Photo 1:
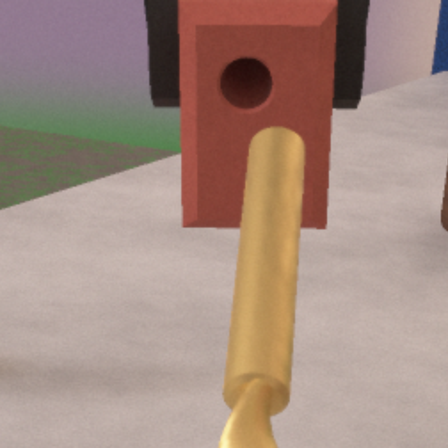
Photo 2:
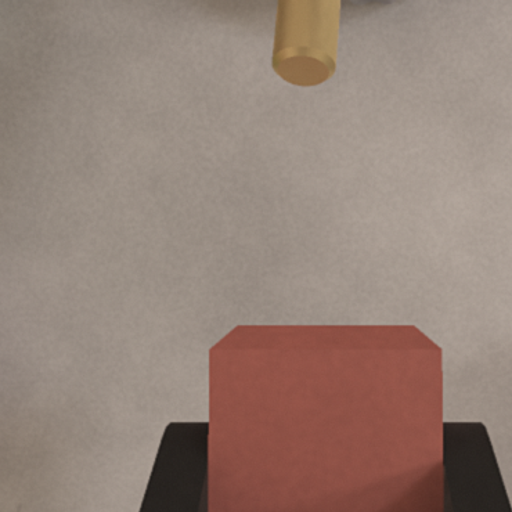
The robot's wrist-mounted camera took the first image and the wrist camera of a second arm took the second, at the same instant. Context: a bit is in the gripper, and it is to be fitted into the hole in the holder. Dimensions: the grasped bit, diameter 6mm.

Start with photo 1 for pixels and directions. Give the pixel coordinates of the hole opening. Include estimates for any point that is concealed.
(246, 84)
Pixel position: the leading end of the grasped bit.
(277, 146)
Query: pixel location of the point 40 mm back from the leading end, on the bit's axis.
(253, 425)
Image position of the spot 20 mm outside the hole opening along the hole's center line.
(246, 139)
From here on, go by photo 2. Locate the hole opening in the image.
(339, 330)
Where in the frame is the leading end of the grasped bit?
(303, 71)
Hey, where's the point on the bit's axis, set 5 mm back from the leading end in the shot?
(307, 26)
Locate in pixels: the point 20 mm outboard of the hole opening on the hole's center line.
(339, 117)
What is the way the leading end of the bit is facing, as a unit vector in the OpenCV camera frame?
[-0.06, 0.94, -0.35]
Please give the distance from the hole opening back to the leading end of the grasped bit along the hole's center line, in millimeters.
24.2 mm
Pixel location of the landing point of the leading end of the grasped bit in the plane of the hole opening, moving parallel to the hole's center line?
(302, 329)
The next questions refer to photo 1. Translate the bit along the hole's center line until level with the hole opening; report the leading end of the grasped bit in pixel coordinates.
(273, 79)
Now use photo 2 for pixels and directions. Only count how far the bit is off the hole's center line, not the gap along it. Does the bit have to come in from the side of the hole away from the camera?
No
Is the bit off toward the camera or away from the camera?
toward the camera
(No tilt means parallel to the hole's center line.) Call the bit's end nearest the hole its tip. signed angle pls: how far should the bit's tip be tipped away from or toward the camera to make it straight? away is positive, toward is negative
+17°
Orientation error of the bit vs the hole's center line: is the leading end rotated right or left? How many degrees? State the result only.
left, 4°
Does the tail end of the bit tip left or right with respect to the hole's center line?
right
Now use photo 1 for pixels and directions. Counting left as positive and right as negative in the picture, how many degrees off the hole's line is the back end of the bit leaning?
4°
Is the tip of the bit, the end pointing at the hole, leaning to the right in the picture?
Yes
